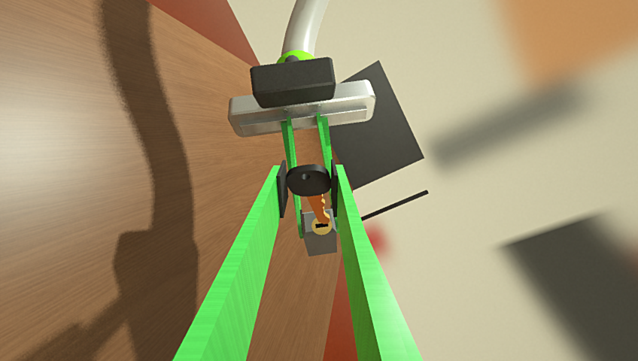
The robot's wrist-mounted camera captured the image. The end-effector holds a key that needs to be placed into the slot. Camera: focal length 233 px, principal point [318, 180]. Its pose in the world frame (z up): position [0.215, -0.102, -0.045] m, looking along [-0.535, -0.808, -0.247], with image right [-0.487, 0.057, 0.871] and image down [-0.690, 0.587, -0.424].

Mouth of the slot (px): [321, 225]
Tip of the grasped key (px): [326, 221]
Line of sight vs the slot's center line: 27 degrees
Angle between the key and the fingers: 62 degrees
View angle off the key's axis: 28 degrees
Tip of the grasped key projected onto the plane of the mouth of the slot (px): [326, 232]
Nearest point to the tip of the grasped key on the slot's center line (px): [320, 214]
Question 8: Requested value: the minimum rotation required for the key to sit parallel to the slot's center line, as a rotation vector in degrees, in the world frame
[2, -8, 0]
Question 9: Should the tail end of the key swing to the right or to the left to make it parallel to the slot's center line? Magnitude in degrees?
Right, 8 degrees
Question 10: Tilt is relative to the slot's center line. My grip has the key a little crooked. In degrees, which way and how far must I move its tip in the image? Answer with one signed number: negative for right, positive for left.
8°
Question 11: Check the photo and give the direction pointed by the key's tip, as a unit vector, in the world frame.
[-0.92, -0.28, -0.26]
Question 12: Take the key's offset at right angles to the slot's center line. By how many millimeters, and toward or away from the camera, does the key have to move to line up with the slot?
5.7 mm away from the camera.
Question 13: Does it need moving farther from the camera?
Yes.
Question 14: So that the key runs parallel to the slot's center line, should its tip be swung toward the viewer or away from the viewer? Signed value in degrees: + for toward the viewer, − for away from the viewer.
+1
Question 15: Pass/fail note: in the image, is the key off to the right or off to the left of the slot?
Off to the right
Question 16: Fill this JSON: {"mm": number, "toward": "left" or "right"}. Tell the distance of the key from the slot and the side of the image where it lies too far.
{"mm": 2.9, "toward": "right"}
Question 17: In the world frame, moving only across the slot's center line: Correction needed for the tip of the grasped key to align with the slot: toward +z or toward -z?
-z
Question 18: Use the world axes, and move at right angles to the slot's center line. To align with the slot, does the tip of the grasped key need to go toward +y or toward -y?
-y
